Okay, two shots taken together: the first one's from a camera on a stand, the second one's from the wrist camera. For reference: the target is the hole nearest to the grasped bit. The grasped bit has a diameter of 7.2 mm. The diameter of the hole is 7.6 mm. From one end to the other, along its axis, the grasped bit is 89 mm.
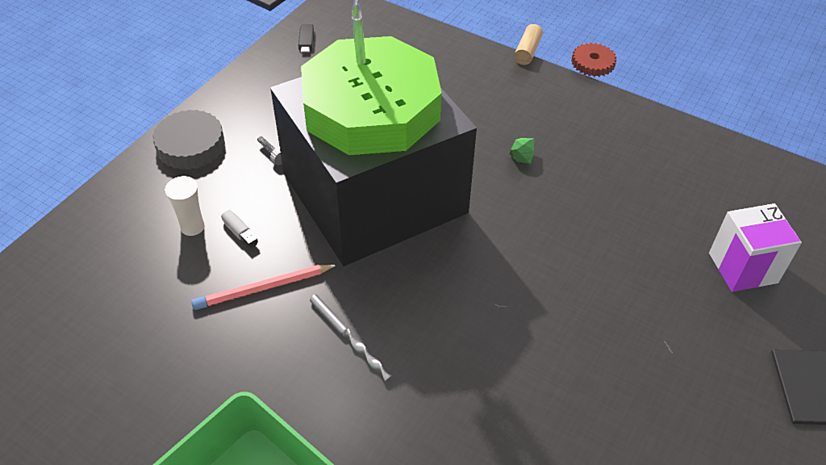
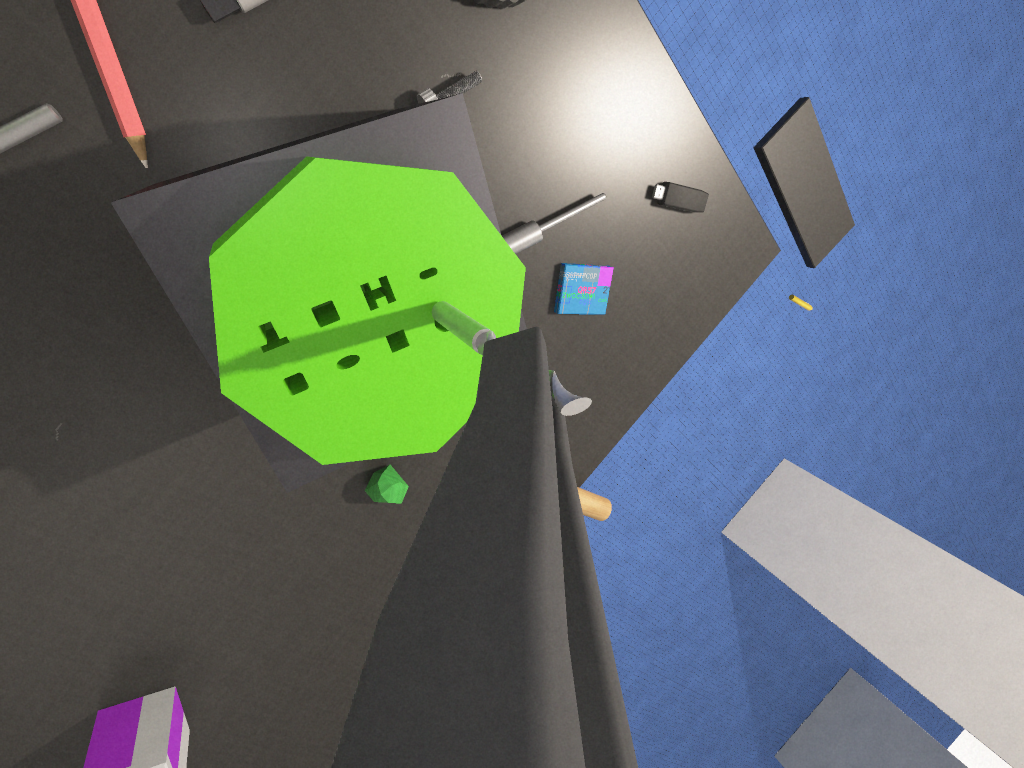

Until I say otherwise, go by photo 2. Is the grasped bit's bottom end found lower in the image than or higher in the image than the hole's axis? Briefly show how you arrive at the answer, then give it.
Leading end at (441, 311), hole at (445, 321)
Gap along the axis ≈ 1.1 mm
Pushed straight in, it lands at (440, 310)
Its miss has a component of 11.2 px up in the image
Scale that way ≈ 2.86 px/mm
Offset = 11.2 / 2.86 = 3.9 mm
Answer: higher
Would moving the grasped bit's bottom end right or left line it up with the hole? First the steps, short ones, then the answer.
Leading end at (441, 311), hole at (445, 321)
Gap along the axis ≈ 1.1 mm
Pushed straight in, it lands at (440, 310)
Its miss has a component of 4.2 px left
Scale that way ≈ 2.86 px/mm
Offset = 4.2 / 2.86 = 1.5 mm
Answer: right
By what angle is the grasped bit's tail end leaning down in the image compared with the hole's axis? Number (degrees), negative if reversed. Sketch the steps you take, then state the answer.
Leading end at (441, 311)
50 mm back along its center line: (499, 352)
If it were straight, that would be at (499, 359)
The difference has a component of 7.2 px up in the image
At about 3.64 px/mm, that's 7.2 / 3.64 = 2.0 mm
Its tail end leans asin(2.0 / 50) = 2° that way, so its leading end points down in the image
Answer: -2
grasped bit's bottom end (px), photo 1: (361, 62)
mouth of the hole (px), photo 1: (366, 61)
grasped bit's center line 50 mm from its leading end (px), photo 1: (355, 4)
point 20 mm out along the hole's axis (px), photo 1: (365, 39)
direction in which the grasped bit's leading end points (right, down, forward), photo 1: [0.03, 0.64, 0.77]
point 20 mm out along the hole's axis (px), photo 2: (465, 338)
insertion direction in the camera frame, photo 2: [-0.41, -0.36, 0.84]
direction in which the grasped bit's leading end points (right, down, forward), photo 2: [-0.41, -0.32, 0.85]
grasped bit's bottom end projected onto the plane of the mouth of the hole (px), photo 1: (361, 63)
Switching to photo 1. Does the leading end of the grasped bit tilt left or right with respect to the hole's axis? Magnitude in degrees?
right, 2 deg
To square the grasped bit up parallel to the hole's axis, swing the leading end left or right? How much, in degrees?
left, 2 deg
